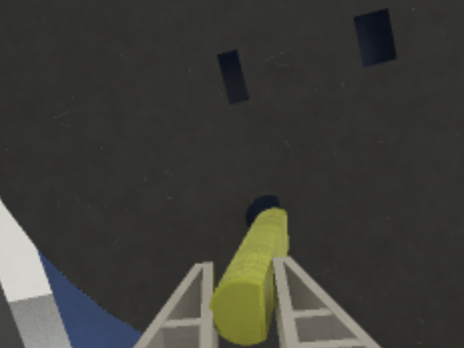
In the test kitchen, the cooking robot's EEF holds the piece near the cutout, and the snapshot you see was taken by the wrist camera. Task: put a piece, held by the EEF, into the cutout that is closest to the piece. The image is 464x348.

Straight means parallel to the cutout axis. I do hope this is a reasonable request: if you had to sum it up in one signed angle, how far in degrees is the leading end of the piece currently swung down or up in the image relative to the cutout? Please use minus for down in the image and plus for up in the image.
+2°

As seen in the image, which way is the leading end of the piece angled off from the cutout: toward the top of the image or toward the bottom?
top

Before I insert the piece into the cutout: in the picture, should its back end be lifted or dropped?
Lifted

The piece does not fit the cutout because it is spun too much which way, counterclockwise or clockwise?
clockwise

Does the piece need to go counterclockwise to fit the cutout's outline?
Yes

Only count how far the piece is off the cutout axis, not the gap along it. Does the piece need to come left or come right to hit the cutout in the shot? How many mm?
Left, 0.9 mm

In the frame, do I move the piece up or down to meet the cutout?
up

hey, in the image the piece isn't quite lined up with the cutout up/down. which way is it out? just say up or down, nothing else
down

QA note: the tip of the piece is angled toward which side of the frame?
Right

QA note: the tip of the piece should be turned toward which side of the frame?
Left
